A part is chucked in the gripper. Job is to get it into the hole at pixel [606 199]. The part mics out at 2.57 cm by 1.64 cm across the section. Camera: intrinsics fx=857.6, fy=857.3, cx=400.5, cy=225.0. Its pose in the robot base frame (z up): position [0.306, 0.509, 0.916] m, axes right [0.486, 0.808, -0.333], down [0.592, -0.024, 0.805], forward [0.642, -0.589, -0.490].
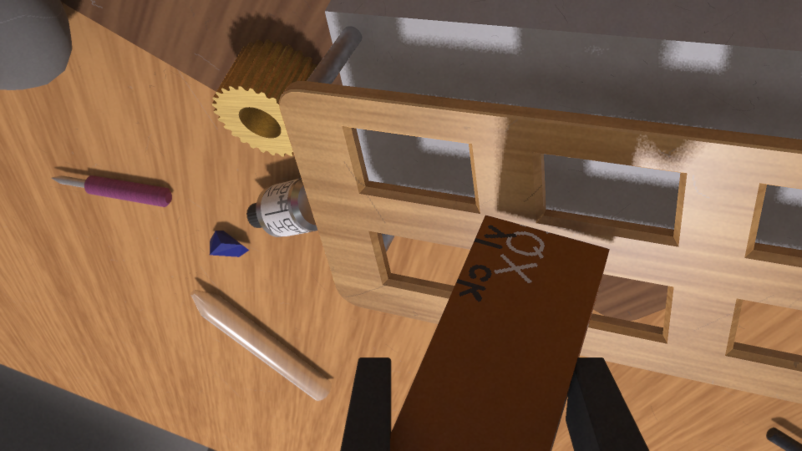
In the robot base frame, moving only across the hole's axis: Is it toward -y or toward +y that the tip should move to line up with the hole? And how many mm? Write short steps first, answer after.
Move to the right ≈ 8.6 mm, along [0.52, 0.85, 0.04]
Move away from the viewer ≈ -12.2 mm, along [0.84, -0.52, 0.16]
y: 8.6 × 0.85 + -12.2 × -0.52 = 13.7 mm
Answer: 13.7 mm +y
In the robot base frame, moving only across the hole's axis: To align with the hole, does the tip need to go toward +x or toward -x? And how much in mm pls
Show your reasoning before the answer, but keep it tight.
Move to the right ≈ 8.6 mm, along [0.52, 0.85, 0.04]
Move away from the viewer ≈ -12.2 mm, along [0.84, -0.52, 0.16]
x: 8.6 × 0.52 + -12.2 × 0.84 = -5.8 mm
Answer: 5.8 mm -x
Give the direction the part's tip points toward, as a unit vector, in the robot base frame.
[0.15, -0.05, -0.99]
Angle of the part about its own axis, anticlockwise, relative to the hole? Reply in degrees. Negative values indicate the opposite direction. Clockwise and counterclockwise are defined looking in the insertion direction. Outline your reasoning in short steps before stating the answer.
Across its tip, its midline runs from (487, 239) to (600, 271)
Matched to the hole, that would run from (487, 244) to (600, 265)
So it's rolled about 9° clockwise
Answer: -9
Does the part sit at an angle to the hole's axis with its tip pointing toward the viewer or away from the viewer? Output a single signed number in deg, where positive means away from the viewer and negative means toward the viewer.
0
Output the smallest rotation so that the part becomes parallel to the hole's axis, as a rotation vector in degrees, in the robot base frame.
[0, 0, 0]
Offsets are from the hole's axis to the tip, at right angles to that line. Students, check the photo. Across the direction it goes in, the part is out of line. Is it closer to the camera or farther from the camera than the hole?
Farther
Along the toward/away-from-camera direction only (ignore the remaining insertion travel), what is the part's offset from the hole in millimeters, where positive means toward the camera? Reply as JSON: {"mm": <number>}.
{"mm": -12.2}
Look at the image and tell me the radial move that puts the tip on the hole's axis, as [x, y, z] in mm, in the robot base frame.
[-5.9, 13.6, -1.6]
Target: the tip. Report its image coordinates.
(542, 254)
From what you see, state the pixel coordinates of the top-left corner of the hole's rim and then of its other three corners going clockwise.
(539, 157), (679, 177), (672, 241), (542, 219)
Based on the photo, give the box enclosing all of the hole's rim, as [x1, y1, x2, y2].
[539, 157, 679, 241]
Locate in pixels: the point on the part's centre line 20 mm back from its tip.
(515, 329)
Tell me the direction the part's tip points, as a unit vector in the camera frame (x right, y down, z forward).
[0.36, -0.70, 0.61]
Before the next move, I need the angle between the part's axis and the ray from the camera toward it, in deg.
50
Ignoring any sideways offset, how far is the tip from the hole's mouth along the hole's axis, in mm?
8.8 mm
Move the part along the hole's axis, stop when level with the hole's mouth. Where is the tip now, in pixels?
(553, 225)
